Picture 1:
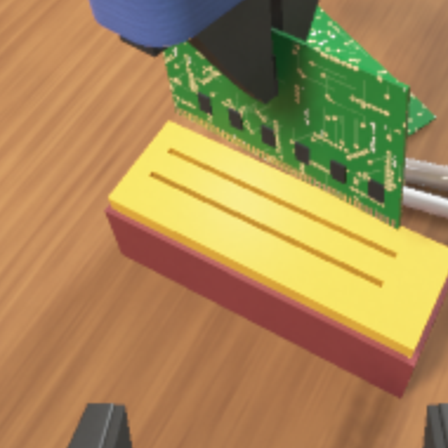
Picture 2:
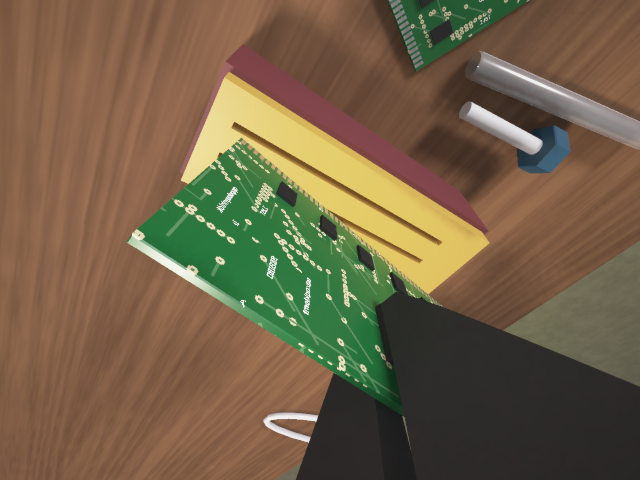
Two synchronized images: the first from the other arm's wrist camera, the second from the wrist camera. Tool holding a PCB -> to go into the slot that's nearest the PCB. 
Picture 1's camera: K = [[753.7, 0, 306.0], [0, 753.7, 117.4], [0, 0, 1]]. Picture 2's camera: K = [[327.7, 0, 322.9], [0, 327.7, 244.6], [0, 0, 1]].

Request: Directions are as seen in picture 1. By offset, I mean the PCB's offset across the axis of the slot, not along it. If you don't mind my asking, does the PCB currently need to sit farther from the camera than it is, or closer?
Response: farther

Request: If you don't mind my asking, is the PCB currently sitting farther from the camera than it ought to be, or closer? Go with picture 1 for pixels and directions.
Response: closer

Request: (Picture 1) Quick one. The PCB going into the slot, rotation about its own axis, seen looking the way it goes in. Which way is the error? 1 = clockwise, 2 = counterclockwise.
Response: 1

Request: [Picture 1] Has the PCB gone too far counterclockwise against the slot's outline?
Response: No

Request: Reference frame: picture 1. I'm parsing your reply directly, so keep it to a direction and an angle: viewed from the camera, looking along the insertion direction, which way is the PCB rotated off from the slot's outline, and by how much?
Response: clockwise 9.1°

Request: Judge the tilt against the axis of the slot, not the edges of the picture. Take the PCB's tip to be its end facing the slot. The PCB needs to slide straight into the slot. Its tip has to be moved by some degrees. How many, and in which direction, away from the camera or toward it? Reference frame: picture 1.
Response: 10.1 degrees, away from the camera.

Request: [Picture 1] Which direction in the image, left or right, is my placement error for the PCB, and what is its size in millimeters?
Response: Right, 1 mm

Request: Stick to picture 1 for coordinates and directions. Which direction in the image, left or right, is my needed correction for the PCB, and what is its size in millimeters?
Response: Left, 1 mm

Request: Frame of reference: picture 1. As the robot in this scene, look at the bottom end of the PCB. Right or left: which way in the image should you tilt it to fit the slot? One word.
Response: left

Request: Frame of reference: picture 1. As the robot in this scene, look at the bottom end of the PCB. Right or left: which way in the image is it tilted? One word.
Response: right
